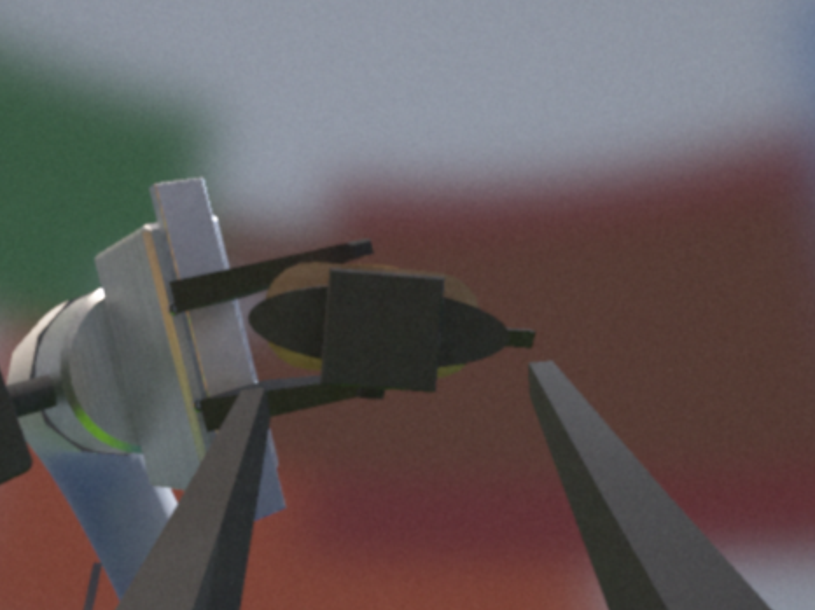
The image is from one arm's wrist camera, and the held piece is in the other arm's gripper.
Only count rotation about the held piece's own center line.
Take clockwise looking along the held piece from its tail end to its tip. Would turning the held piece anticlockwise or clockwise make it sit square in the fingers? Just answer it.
clockwise

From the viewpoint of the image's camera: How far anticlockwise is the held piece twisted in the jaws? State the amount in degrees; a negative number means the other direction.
-19

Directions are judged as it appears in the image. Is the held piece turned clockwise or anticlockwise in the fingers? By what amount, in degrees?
clockwise, 19 deg
